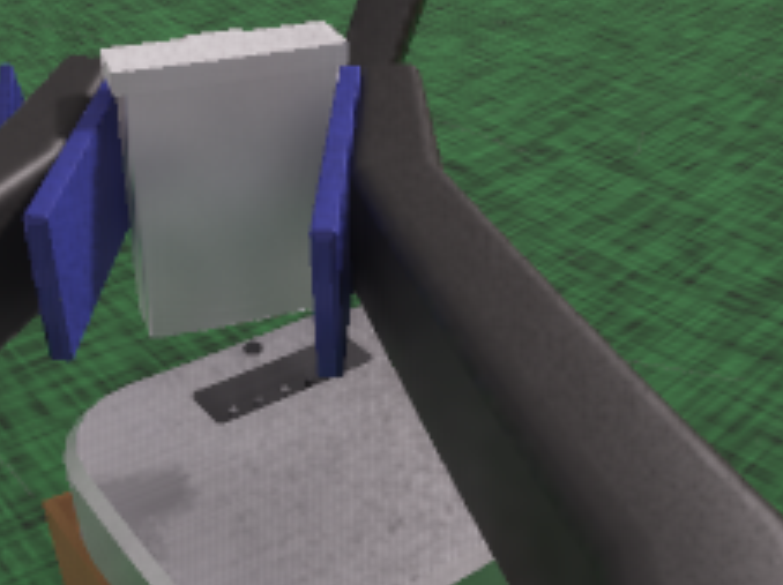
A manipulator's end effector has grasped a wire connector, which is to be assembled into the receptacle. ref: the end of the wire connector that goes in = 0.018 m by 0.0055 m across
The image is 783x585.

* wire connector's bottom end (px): (243, 307)
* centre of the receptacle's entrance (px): (283, 377)
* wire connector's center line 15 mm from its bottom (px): (230, 157)
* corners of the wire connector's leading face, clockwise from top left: (138, 309), (328, 275), (349, 303), (151, 341)
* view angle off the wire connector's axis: 58 degrees
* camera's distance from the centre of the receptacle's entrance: 12.2 cm
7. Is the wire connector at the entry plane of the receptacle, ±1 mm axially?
no
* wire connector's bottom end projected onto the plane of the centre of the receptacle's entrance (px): (255, 424)
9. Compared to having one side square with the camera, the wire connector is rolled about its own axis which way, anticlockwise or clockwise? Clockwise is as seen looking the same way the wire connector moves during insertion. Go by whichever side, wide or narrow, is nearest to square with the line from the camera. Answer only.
anticlockwise
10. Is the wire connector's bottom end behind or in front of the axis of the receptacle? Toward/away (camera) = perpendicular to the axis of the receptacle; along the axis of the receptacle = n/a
in front
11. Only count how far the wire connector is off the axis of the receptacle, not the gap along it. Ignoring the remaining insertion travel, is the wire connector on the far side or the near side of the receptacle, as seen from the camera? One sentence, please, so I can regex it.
It is on the near side.
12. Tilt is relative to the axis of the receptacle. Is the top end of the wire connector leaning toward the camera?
No
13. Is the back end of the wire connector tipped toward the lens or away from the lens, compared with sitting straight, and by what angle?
Away from the lens, 3°
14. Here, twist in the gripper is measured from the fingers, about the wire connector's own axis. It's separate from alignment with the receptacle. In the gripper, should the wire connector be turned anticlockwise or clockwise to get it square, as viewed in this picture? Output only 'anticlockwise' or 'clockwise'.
clockwise
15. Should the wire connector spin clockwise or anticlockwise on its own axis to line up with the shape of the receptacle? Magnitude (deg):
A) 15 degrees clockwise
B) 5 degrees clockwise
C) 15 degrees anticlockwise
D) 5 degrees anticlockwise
C
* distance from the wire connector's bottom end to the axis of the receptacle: 7.8 mm
